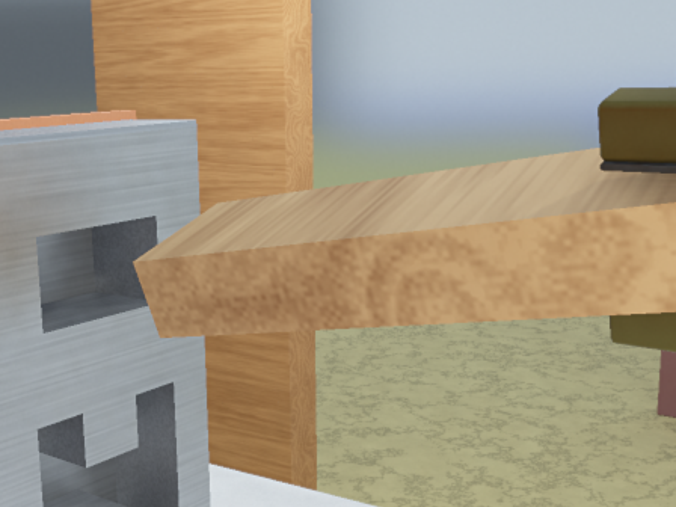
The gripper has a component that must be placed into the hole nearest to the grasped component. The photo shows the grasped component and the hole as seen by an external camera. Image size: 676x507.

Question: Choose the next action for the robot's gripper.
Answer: Swing the component's rear end 11° down in the image and 3° toward the camera, pivoting on its leading end. Roll it 15° clockwise, as seen from its rear end. Shift the component 4.3 mm down in the image. Then guide it straight in.
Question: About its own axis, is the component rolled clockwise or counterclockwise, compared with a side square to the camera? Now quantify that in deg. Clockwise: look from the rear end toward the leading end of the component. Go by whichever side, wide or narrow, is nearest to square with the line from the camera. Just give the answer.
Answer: counterclockwise, 20°
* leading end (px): (190, 267)
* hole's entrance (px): (102, 271)
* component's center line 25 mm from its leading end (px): (272, 259)
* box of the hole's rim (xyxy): [36, 215, 160, 333]
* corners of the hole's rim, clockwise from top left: (36, 237), (156, 215), (160, 302), (42, 333)
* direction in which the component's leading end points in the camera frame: [-0.80, 0.06, 0.60]
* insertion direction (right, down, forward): [-0.75, -0.12, 0.65]
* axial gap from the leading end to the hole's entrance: 33.1 mm
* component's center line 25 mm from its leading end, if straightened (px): (267, 278)
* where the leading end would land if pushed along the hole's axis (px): (100, 255)
